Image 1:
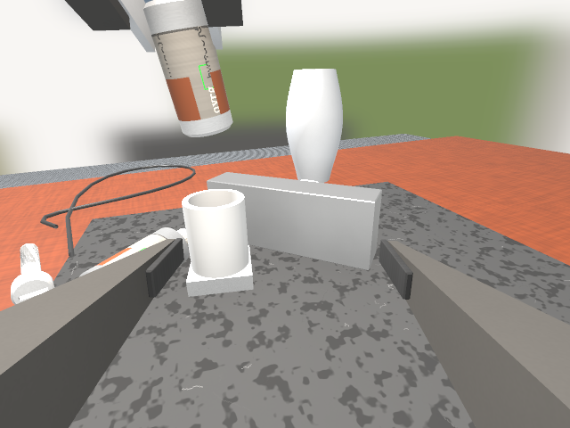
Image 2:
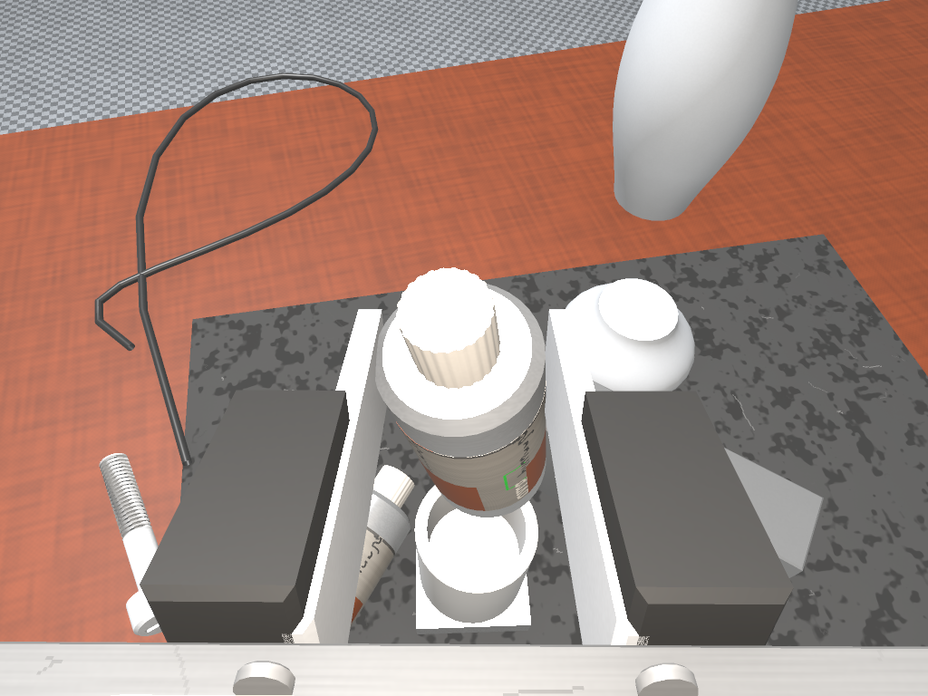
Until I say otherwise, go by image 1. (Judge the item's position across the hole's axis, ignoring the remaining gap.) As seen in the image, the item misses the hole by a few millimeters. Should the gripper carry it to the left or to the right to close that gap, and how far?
To the left, 2 mm

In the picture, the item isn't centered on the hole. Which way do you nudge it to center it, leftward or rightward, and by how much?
Leftward, 2 mm

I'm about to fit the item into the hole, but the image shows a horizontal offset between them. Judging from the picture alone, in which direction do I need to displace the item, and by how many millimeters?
Left, 2 mm.

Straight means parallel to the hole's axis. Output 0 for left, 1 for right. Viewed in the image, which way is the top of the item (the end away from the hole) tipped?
0

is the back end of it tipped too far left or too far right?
left

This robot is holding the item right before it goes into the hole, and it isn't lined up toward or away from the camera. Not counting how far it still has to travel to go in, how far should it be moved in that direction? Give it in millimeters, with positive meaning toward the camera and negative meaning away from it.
+4 mm

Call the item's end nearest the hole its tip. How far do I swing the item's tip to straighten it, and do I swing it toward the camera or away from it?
6°, toward the camera
